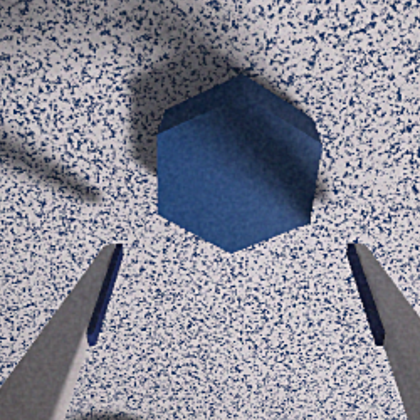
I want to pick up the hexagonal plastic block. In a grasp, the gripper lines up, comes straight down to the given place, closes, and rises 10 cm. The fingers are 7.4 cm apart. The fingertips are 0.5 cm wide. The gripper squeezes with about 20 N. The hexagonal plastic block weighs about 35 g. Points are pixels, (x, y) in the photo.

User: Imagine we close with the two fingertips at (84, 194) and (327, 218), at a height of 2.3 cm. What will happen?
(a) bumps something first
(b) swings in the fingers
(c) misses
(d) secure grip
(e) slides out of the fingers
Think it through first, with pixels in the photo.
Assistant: Way in: clear.
Between the pads: nothing. They close 0.4 cm short of it.
Answer: c
